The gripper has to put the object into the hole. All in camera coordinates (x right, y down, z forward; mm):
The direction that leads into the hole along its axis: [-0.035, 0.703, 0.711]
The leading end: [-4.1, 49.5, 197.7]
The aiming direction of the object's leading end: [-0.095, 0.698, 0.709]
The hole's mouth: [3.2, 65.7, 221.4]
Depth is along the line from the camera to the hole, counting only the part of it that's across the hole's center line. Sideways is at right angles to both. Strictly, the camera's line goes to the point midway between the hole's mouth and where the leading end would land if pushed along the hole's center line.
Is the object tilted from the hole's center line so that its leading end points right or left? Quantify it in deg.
3 deg left
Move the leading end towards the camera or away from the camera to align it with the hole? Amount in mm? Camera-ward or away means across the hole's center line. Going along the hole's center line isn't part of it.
6 mm away
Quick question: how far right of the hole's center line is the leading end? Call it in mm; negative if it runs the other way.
-8
